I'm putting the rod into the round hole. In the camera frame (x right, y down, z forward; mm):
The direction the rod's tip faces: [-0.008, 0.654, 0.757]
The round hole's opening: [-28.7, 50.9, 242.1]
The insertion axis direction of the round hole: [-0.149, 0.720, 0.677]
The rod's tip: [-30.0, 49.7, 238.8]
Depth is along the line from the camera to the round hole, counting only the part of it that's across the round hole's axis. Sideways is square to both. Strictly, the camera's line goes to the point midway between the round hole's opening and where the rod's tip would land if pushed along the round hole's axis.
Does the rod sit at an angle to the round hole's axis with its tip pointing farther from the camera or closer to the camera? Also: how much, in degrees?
6.0° farther

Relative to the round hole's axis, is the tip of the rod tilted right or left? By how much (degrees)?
8.0° right

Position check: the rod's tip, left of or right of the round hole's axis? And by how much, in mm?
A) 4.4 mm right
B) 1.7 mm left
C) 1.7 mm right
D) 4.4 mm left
B

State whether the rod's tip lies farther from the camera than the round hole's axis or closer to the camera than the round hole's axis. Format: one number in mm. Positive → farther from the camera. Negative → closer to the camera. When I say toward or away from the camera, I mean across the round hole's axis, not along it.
-1.5
